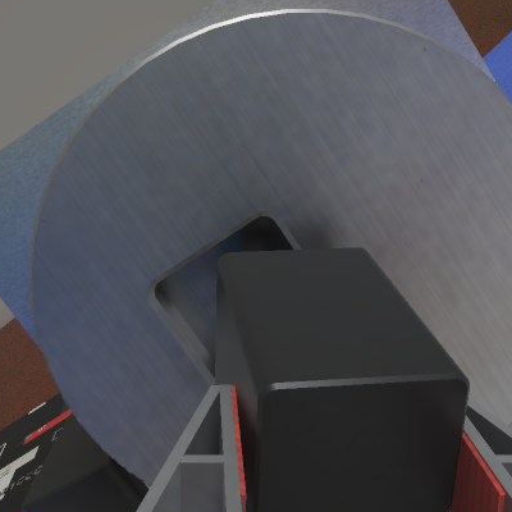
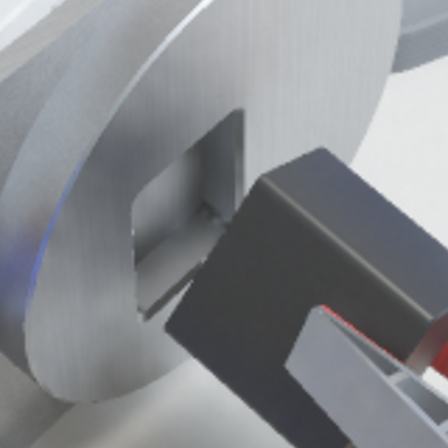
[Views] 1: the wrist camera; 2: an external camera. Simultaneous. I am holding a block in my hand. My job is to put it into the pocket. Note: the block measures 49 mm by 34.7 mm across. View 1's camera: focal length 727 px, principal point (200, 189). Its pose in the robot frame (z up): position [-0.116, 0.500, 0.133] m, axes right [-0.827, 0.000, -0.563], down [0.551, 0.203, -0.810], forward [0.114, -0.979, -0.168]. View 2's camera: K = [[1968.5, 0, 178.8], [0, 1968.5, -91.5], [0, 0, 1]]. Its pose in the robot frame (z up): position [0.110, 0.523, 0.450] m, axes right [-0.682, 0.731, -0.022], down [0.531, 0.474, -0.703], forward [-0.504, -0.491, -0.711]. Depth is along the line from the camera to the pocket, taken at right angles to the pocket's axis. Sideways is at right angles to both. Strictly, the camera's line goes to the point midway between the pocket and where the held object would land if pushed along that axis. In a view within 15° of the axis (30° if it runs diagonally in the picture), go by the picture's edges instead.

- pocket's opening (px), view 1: (263, 331)
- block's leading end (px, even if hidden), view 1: (289, 344)
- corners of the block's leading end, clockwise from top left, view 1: (219, 254), (367, 248), (350, 425), (216, 434)
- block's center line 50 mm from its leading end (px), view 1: (355, 502)
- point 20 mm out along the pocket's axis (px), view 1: (271, 366)
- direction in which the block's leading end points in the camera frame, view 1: [-0.11, -0.33, 0.94]
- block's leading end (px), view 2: (243, 236)
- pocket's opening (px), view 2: (190, 217)
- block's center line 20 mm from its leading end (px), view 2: (306, 291)
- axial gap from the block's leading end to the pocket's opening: 12.3 mm
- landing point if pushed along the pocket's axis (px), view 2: (204, 207)
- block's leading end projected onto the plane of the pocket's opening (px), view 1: (283, 324)

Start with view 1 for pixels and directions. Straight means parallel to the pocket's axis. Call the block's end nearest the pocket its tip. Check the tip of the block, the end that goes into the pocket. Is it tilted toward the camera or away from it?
Toward the camera

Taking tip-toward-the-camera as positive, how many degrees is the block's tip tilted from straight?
9 degrees

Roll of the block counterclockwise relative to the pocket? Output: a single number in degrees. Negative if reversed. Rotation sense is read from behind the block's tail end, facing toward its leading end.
-34

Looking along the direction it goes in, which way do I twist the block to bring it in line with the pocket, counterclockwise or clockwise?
Twist it 34° counterclockwise.

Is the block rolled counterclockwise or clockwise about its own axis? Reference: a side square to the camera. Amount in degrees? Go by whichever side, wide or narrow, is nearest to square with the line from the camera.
clockwise, 22 degrees

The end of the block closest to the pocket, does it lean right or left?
It leans left.

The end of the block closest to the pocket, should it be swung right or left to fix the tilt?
It should be swung right.

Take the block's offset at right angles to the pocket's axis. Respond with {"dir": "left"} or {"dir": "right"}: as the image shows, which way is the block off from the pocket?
{"dir": "right"}

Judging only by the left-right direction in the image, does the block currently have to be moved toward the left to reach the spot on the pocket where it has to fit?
Yes
